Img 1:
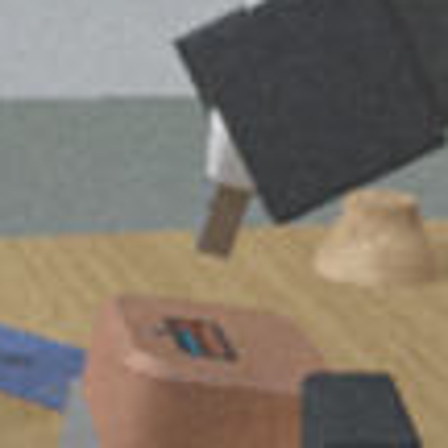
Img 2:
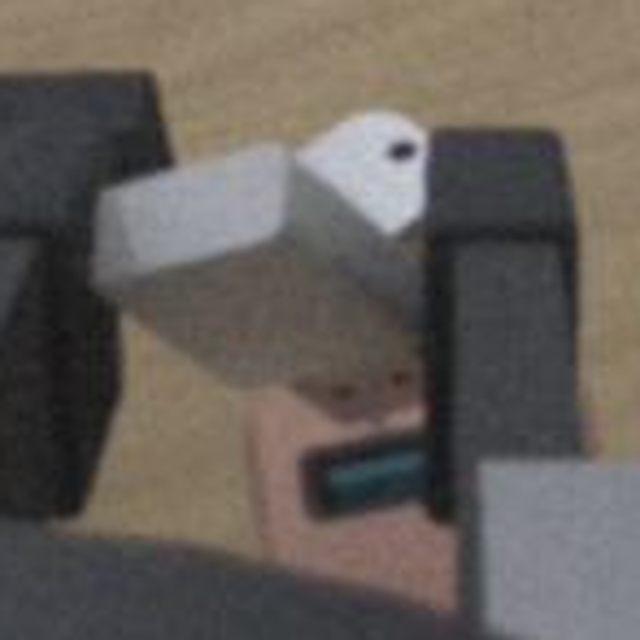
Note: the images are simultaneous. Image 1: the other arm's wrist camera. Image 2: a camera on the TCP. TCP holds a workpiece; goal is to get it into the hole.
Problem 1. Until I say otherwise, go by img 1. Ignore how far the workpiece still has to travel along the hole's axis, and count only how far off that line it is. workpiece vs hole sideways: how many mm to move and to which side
0.9 mm, right

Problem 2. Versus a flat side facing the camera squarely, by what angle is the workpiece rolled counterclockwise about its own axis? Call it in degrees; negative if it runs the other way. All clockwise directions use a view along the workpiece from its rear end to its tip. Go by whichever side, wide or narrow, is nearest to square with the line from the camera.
8

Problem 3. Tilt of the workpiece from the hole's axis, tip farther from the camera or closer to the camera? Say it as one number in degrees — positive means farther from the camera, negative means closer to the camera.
21

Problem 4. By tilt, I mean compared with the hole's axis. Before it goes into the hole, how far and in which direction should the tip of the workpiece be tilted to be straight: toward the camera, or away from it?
21° toward the camera

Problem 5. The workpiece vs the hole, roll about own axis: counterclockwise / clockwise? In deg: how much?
clockwise, 10°

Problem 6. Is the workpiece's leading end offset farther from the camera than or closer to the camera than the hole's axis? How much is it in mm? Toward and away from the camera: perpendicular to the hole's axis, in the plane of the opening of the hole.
farther, 3.3 mm

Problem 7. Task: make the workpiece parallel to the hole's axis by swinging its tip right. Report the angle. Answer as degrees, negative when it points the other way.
6

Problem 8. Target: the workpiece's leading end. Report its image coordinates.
(213, 229)

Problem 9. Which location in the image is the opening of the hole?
(199, 338)

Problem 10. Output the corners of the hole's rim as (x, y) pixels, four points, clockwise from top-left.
(169, 319), (208, 324), (230, 357), (189, 353)

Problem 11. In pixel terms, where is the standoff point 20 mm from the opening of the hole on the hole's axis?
(229, 186)

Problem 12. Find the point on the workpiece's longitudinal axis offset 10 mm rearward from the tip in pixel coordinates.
(235, 165)

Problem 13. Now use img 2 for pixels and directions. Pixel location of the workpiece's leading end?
(405, 386)

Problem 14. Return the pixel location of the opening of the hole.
(386, 470)

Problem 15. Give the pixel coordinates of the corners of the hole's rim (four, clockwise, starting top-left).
(307, 459), (455, 428), (467, 482), (316, 513)

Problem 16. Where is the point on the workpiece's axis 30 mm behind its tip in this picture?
(197, 227)

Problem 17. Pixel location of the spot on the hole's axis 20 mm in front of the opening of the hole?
(351, 355)

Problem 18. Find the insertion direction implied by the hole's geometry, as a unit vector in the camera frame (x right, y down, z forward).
[0.12, 0.67, 0.73]

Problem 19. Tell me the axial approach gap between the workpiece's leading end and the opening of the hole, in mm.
13.5 mm

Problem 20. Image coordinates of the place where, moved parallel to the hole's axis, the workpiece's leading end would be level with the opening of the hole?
(426, 462)

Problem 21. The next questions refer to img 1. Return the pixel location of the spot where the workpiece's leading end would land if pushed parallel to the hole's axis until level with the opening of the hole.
(193, 329)
